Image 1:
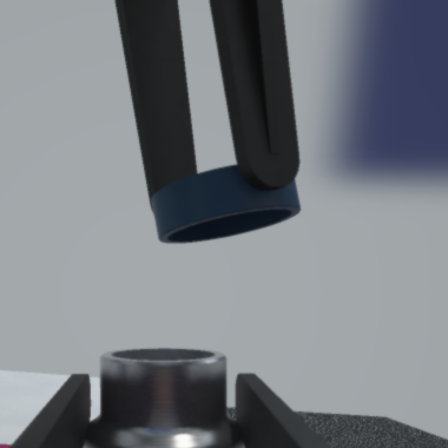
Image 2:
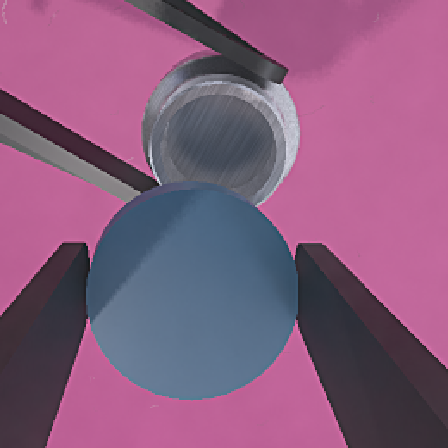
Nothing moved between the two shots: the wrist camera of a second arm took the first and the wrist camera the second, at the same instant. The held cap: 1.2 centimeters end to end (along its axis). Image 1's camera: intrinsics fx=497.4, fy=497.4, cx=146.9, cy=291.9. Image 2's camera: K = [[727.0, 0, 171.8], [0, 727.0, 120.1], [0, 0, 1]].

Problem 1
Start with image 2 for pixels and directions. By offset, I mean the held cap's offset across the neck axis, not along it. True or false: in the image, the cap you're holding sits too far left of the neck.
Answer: True

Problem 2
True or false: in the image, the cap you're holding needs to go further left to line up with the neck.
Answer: False

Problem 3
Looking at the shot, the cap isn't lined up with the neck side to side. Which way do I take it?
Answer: Right

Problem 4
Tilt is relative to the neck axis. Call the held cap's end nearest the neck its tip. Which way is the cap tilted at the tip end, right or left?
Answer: Left

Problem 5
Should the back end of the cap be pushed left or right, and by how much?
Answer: Left, 6°

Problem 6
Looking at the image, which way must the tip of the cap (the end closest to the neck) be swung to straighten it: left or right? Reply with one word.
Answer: right

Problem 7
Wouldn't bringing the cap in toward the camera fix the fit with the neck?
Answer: Yes

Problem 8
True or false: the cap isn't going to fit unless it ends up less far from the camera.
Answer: True

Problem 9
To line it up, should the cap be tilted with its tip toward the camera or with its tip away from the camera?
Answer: Tilt it 8° with its tip toward the camera.
